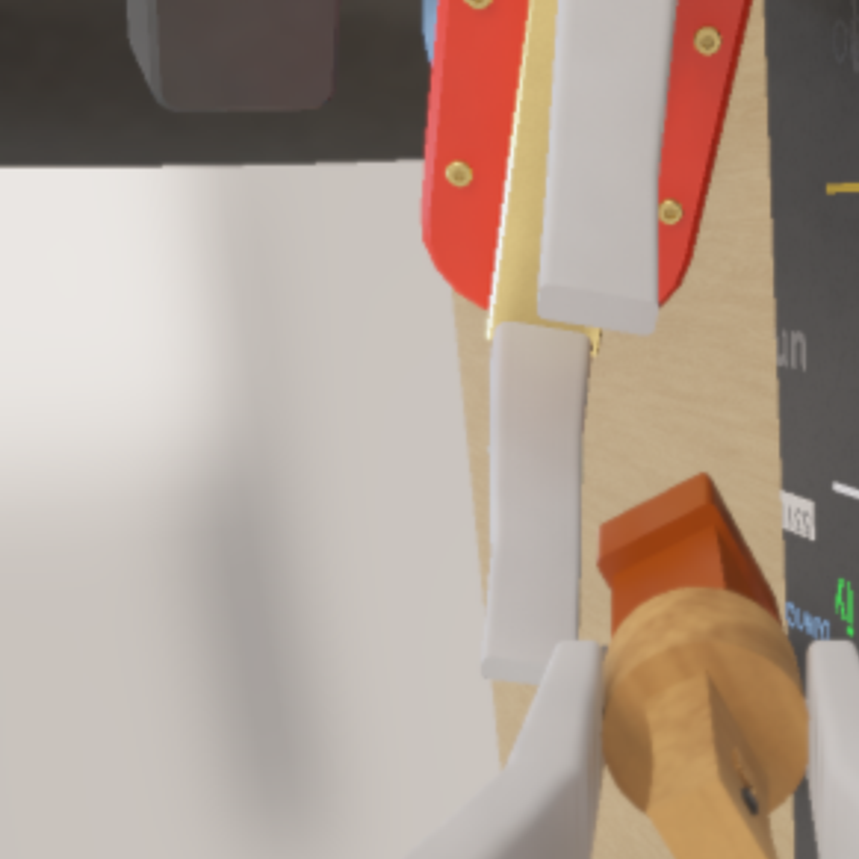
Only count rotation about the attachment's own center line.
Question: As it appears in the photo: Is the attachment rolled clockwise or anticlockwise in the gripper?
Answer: Anticlockwise
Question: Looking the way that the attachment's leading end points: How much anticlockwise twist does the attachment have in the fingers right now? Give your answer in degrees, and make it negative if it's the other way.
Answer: 27.5
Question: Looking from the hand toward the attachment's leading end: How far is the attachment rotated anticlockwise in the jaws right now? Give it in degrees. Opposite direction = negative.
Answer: 27.5
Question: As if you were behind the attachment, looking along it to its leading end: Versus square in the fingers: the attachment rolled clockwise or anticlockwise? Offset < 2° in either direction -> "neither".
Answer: Anticlockwise
